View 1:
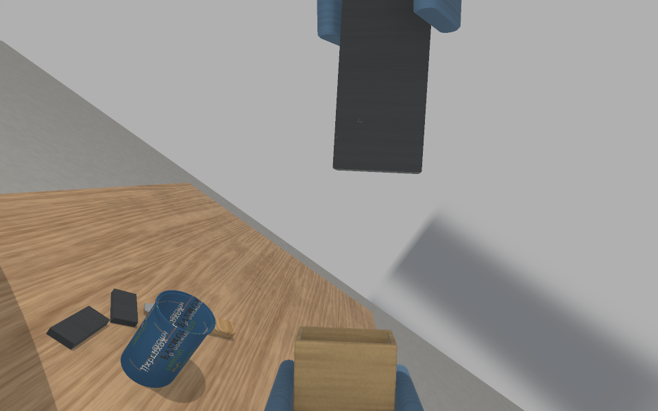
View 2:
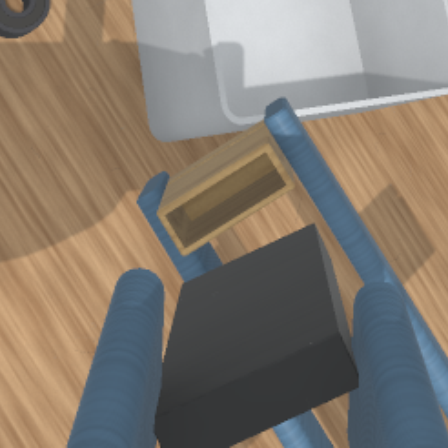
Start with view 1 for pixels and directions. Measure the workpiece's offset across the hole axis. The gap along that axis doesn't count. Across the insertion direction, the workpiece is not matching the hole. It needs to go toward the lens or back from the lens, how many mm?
Back from the lens, 1.0 mm.
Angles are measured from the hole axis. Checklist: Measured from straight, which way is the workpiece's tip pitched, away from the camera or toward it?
The tip is pitched 2° toward the camera.
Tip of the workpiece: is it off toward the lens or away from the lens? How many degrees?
Toward the lens, 2°
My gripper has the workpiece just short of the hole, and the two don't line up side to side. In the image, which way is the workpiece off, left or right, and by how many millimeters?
Right, 6.8 mm
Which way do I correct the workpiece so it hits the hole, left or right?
left
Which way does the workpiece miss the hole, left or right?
right
